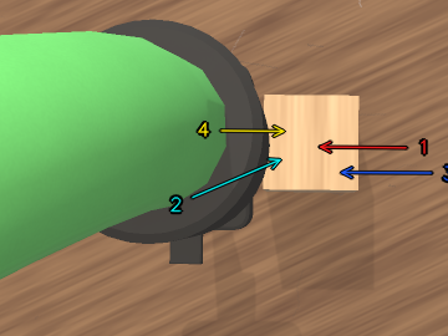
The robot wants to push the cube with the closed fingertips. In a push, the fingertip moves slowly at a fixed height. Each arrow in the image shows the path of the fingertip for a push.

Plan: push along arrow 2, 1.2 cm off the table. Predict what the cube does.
It slides along with almost no turn.
